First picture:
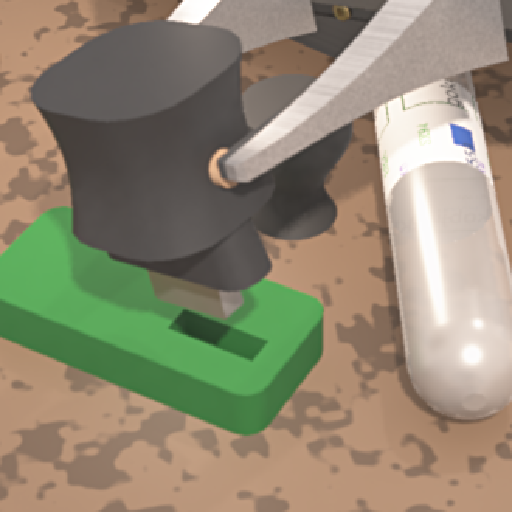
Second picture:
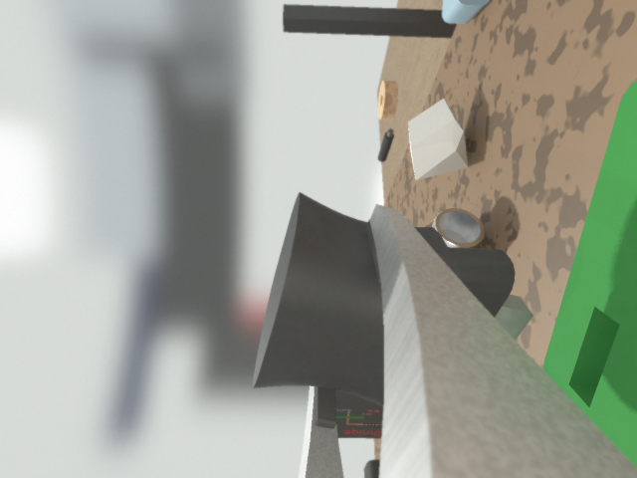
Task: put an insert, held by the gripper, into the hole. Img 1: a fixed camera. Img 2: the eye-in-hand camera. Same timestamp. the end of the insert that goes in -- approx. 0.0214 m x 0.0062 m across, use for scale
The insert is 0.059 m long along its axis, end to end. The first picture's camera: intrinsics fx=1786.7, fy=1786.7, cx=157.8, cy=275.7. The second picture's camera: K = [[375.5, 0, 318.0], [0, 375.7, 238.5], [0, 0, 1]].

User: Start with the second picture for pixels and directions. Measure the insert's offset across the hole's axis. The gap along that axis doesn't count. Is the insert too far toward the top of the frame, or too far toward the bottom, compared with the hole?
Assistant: Too far toward the top
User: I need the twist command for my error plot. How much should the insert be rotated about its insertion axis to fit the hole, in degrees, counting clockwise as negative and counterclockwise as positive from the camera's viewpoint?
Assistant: 8.7°
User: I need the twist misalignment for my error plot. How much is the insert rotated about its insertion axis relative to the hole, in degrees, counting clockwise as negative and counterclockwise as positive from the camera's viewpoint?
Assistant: -8.7°
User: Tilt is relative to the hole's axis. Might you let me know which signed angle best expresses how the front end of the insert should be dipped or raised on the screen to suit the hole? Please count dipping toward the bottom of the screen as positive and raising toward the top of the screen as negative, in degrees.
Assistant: -10.2°
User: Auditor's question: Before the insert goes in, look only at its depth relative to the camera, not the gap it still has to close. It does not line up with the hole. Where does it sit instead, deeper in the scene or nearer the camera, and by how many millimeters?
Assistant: Deeper in the scene, 6.4 mm
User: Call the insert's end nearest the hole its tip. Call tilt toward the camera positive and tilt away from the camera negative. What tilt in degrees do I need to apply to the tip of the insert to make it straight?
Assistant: +9.9°
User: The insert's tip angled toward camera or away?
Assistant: away
